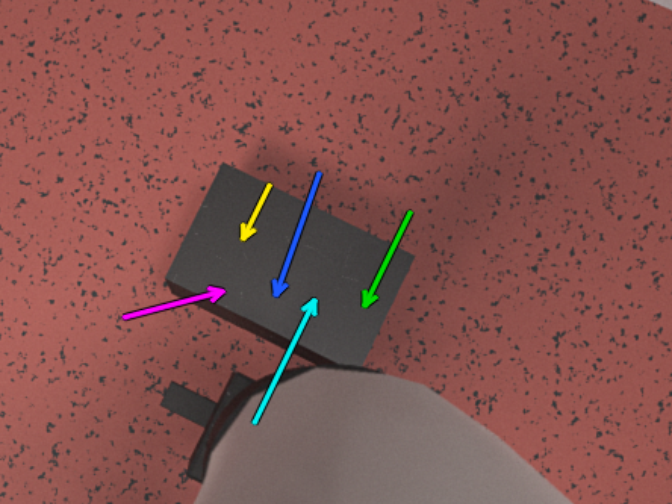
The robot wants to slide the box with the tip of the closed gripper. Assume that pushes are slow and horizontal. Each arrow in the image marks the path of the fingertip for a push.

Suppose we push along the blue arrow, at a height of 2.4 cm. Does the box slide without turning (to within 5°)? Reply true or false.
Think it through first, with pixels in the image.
The push goes from (319, 173) to (276, 294).
In the image, it goes mostly down.
The center of mass is at (283, 276).
The push's line passes through the center of mass.
Pushing down, through the center of mass, slides it with almost no turn.
Answer: true
